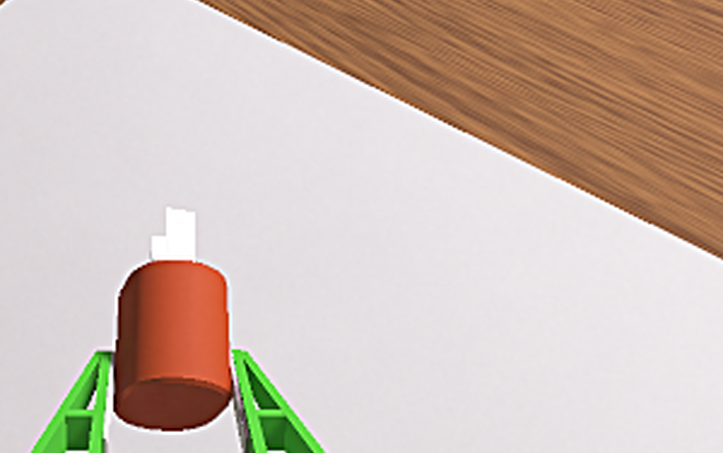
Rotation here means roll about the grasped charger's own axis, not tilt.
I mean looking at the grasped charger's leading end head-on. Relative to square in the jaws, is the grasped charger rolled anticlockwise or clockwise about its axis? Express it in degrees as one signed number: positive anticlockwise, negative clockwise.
16.2
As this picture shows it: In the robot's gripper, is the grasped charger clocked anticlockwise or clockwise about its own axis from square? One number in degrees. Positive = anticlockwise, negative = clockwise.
-16.2
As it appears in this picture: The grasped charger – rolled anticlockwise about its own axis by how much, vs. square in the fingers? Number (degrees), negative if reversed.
-16.2
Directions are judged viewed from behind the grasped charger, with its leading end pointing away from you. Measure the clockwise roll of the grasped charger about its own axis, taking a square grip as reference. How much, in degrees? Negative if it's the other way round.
16.2
